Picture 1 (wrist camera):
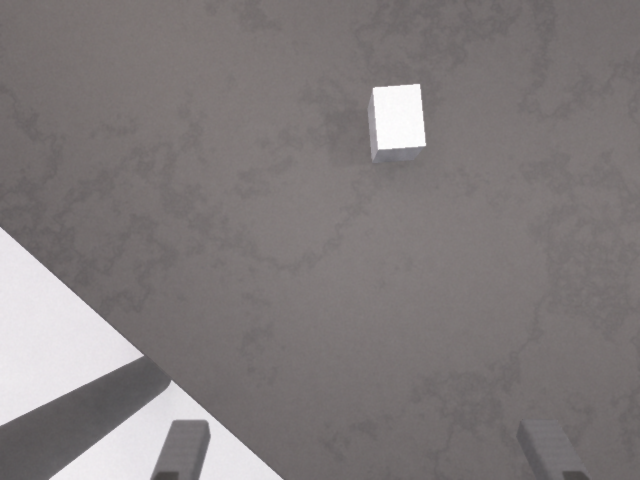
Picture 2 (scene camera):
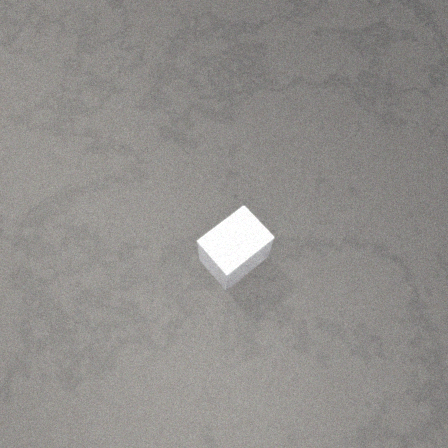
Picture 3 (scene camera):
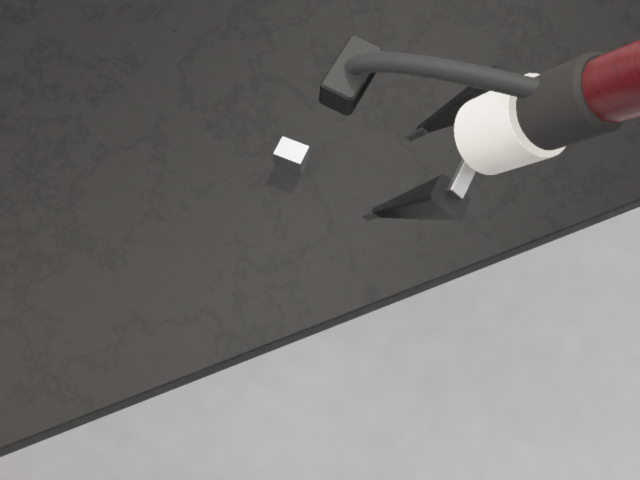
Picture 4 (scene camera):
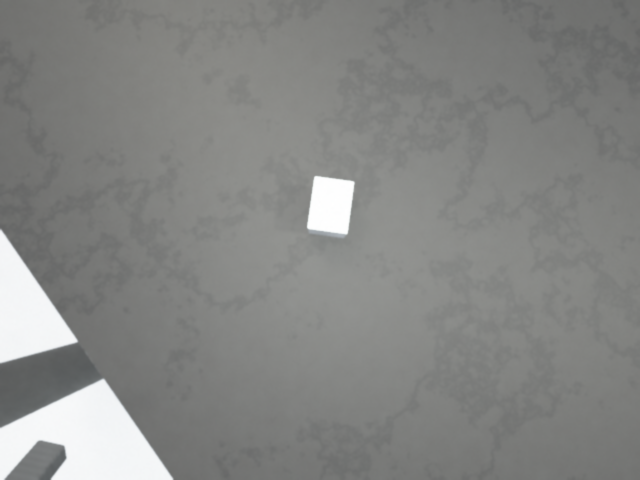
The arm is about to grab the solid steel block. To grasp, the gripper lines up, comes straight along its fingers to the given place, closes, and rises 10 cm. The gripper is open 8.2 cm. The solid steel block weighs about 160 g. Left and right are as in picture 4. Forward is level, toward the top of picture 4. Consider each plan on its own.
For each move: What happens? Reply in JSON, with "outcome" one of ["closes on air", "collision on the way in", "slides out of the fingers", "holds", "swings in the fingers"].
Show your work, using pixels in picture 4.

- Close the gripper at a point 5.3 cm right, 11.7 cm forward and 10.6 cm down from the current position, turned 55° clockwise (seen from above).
Open fingertips: [307, 141] and [358, 256]
Their height above the table: 1.5 cm
Way in: clear.
The fingers overlap it by 1.7 cm from their tips.
Width at the pads: 3.8 cm
Once gripped, the pads press on it head-on.
Weight: about 160 g
Center of mass: [330, 209]
The pads can hold that.
Answer: {"outcome": "holds"}

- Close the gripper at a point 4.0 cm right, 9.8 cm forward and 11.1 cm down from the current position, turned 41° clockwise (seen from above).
Open fingertips: [275, 179] and [350, 279]
Their height above the table: 1.0 cm
Way in: clear.
The fingers overlap it by 0.9 cm from their tips.
They meet a corner or a slope.
That's too steep for friction to hold.
Answer: {"outcome": "slides out of the fingers"}

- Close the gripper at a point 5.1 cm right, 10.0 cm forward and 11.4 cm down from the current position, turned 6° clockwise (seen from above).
Open fingertips: [269, 208] and [388, 245]
Their height above the table: 0.7 cm
Way in: clear.
The fingers overlap it by 1.8 cm from their tips.
Width at the pads: 2.4 cm
Once gripped, the pads press on it about 5° from head-on.
Weight: about 160 g
Center of mass: [330, 209]
The pads can hold that.
Answer: {"outcome": "holds"}

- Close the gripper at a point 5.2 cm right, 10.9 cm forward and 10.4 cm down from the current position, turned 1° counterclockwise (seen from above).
Open fingertips: [267, 197] and [394, 221]
Their height above the table: 1.7 cm
Way in: clear.
The fingers overlap it by 1.4 cm from their tips.
Width at the pads: 2.3 cm
Once gripped, the pads press on it head-on.
Weight: about 160 g
Center of mass: [330, 209]
The pads can hold that.
Answer: {"outcome": "holds"}

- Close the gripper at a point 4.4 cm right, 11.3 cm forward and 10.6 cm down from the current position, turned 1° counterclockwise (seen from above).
Open fingertips: [255, 193] and [381, 216]
Their height above the table: 1.5 cm
Way in: clear.
The fingers overlap it by 1.7 cm from their tips.
Width at the pads: 2.3 cm
Once gripped, the pads press on it head-on.
Weight: about 160 g
Center of mass: [330, 209]
The pads can hold that.
Answer: {"outcome": "holds"}

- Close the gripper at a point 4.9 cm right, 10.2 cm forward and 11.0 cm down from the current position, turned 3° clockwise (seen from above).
Open fingertips: [264, 206] and [386, 238]
Their height above the table: 1.1 cm
Way in: clear.
The fingers overlap it by 1.9 cm from their tips.
Width at the pads: 2.4 cm
Once gripped, the pads press on it head-on.
Weight: about 160 g
Center of mass: [330, 209]
The pads can hold that.
Answer: {"outcome": "holds"}

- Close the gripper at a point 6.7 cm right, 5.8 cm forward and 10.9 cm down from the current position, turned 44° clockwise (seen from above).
Open fingertips: [317, 237] and [390, 344]
Their height above the table: 1.2 cm
Way in: a finger hits the solid steel block at [308, 228].
Answer: {"outcome": "collision on the way in"}

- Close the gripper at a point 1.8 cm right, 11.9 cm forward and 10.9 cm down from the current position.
Open fingertips: [217, 183] and [339, 209]
Their height above the table: 1.1 cm
Way in: a finger hits the solid steel block at [347, 227].
Answer: {"outcome": "collision on the way in"}
